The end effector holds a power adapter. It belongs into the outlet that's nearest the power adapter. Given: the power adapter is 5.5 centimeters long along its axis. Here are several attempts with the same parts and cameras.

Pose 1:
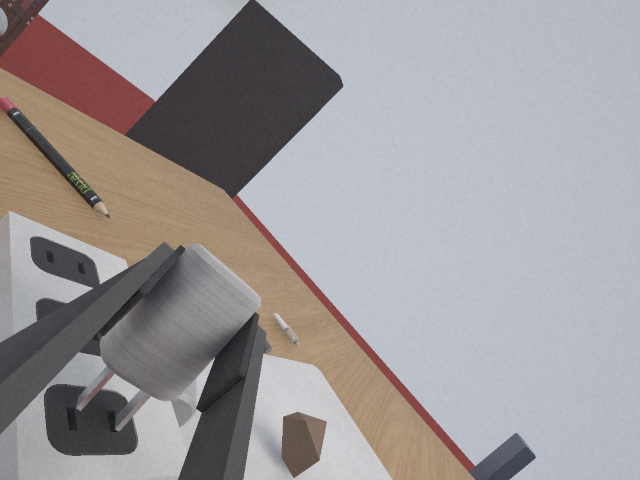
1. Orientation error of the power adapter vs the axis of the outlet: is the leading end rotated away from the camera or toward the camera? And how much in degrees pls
14° toward
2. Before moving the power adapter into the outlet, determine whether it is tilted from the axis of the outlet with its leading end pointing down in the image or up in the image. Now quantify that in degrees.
3° down
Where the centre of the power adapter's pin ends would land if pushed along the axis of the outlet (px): [93, 419]

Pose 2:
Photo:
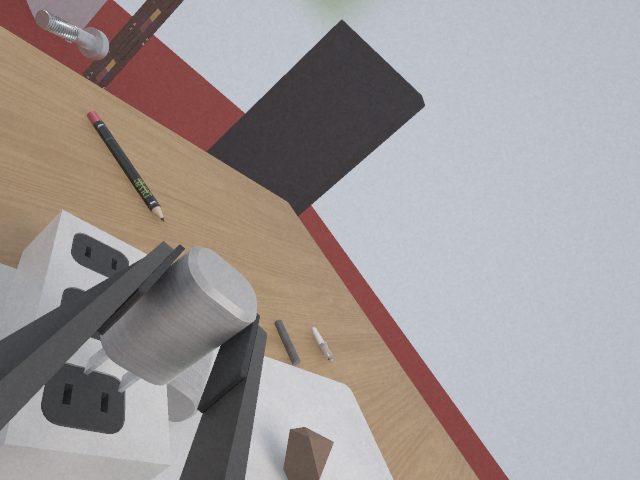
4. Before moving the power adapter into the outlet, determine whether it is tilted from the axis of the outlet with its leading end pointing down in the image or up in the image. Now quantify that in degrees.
3° up
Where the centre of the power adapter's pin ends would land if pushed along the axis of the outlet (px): [87, 390]

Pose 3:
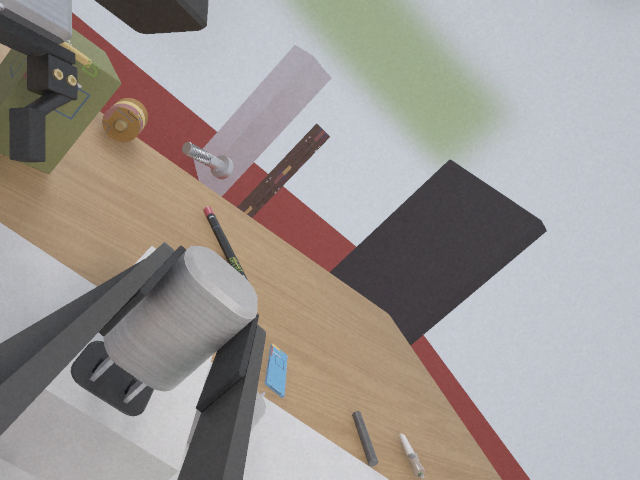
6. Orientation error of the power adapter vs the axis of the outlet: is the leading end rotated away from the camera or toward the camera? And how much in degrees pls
1° away
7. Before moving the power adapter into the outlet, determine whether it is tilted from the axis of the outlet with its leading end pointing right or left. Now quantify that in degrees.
2° left
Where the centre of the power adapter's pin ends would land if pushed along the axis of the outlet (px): [110, 387]

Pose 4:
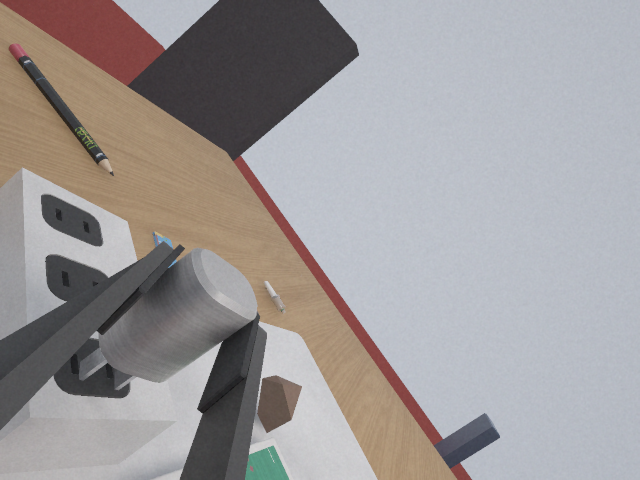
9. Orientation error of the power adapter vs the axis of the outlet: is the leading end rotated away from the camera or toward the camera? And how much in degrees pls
1° away
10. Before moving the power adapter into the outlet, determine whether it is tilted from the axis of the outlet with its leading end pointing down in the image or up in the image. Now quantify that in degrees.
2° up
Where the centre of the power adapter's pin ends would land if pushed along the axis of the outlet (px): [96, 379]

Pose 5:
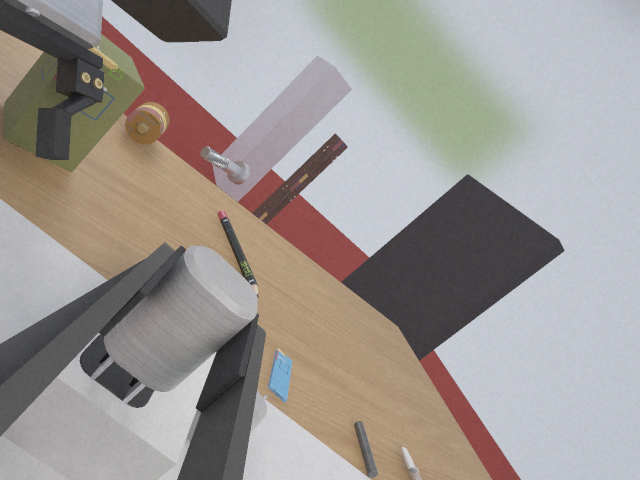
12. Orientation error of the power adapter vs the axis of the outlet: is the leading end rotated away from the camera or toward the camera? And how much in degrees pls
0°
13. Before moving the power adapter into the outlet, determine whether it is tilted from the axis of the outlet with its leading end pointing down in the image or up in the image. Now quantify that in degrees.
0°
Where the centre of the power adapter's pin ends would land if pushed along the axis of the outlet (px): [109, 387]

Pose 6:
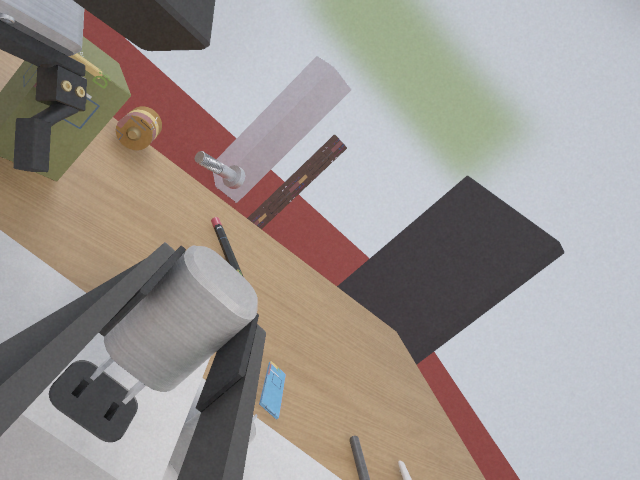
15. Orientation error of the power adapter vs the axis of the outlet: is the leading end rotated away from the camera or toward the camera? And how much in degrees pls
0°
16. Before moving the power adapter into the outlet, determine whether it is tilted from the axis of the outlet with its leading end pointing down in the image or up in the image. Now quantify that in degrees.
0°
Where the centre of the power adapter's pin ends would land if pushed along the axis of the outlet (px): [97, 399]
